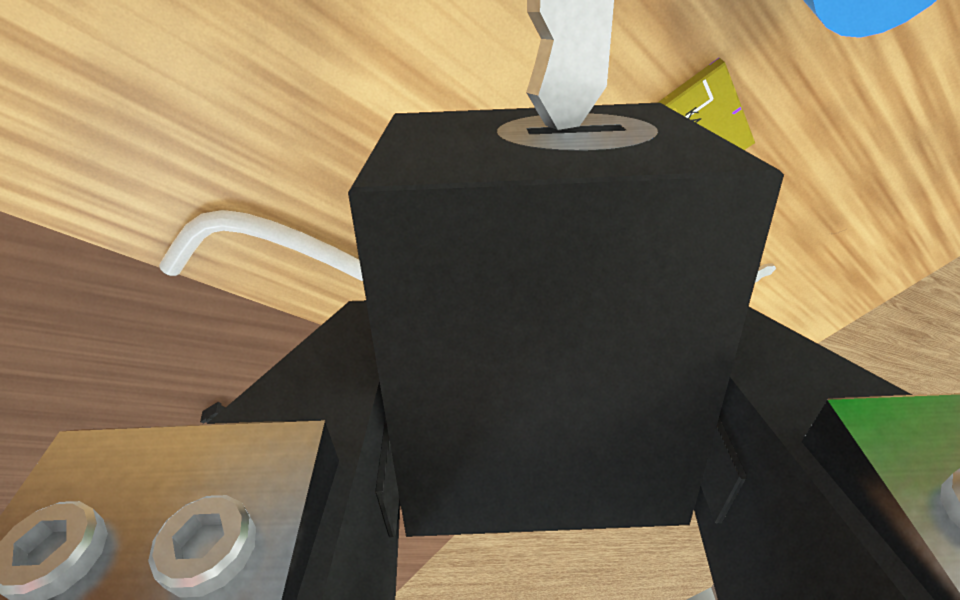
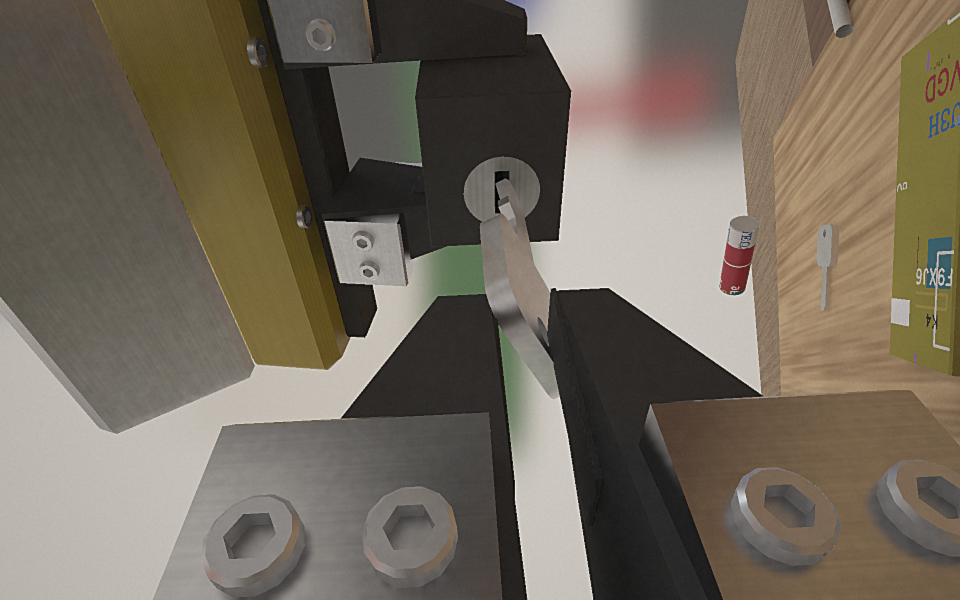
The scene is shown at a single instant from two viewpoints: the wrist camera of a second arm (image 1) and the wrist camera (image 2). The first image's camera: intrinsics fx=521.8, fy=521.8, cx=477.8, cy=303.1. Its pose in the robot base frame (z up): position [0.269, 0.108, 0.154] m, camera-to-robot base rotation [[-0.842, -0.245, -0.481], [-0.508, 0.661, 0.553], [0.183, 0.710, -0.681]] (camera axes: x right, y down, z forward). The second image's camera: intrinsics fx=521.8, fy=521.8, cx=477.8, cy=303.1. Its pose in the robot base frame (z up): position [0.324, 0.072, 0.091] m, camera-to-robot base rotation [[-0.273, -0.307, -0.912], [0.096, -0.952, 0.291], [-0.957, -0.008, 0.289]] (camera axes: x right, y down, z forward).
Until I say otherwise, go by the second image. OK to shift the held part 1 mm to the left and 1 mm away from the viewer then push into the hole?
Not yet. Turn the held part 27° clockwise, as seen from its tail end. Then make that move, and push it straight in.

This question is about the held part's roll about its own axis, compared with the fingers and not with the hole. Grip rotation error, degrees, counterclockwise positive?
+27°
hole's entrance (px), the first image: (575, 129)
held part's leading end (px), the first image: (562, 126)
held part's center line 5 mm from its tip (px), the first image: (565, 64)
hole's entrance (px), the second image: (501, 192)
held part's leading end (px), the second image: (507, 187)
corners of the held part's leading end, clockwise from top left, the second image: (499, 185), (509, 180), (514, 190), (505, 195)
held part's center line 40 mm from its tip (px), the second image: (535, 348)
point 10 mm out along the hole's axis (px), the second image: (506, 222)
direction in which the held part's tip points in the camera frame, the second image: [-0.04, -0.65, 0.76]
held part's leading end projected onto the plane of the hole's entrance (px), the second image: (507, 187)
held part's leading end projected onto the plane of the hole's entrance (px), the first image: (562, 127)

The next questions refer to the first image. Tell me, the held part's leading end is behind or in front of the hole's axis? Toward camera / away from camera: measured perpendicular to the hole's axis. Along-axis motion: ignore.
behind

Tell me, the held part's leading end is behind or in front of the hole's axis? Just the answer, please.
behind
